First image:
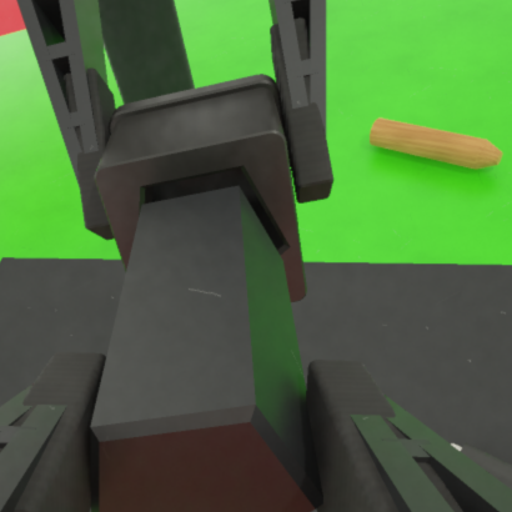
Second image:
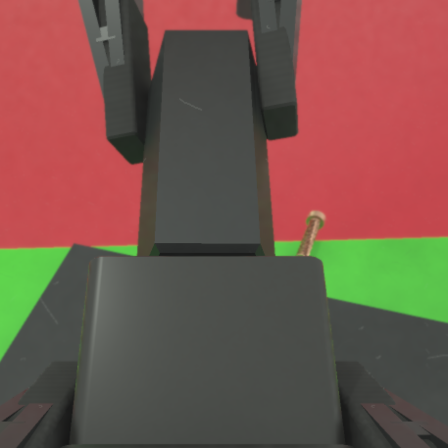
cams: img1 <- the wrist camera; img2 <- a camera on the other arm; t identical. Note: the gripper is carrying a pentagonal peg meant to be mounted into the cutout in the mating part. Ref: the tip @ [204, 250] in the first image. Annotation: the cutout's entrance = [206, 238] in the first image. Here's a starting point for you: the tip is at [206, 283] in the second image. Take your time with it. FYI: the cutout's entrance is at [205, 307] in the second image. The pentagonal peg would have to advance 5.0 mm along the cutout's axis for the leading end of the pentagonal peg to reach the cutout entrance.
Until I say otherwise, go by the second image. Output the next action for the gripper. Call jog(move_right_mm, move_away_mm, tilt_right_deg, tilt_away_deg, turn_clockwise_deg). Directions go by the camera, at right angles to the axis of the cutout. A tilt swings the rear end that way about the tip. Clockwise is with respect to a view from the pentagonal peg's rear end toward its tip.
jog(-0.3, 0.3, 0, 0, 0)
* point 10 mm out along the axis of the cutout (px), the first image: [205, 264]
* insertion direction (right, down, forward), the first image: [0.04, -0.57, 0.82]
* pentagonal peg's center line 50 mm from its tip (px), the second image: [205, 98]
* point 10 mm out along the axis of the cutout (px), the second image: [204, 262]
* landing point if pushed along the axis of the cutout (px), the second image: [206, 306]
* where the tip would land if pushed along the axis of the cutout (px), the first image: [204, 237]
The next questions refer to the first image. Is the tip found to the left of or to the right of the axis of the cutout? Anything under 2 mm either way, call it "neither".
neither
